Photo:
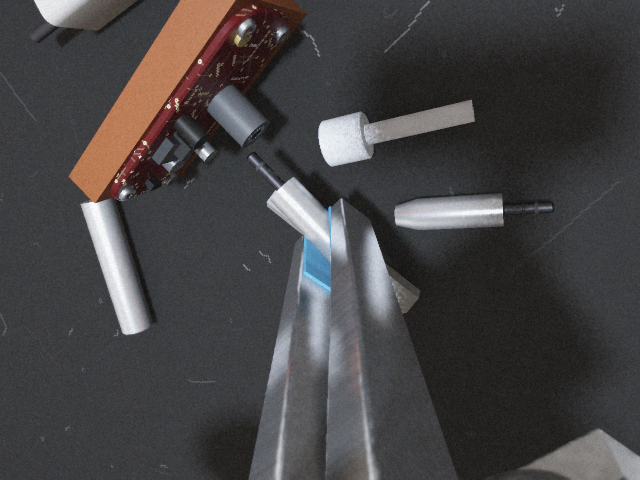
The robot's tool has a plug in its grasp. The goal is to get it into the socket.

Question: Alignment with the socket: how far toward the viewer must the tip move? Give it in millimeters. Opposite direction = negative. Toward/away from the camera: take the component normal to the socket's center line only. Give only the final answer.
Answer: -1
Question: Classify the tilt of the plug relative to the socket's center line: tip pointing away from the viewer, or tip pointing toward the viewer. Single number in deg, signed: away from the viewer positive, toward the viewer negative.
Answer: 0
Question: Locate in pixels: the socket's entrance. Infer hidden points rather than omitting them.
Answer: (256, 134)
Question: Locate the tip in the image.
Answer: (249, 155)
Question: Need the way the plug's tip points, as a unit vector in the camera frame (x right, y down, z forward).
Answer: [-0.70, -0.72, 0.01]
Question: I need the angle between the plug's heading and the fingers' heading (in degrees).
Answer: 65°
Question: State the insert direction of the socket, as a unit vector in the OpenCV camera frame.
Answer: [-0.70, -0.72, 0.01]
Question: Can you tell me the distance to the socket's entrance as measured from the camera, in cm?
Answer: 15.6 cm
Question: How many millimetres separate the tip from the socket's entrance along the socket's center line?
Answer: 3 mm
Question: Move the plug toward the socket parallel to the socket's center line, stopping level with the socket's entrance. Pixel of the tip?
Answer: (242, 147)
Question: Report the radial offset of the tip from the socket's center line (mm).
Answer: 6 mm
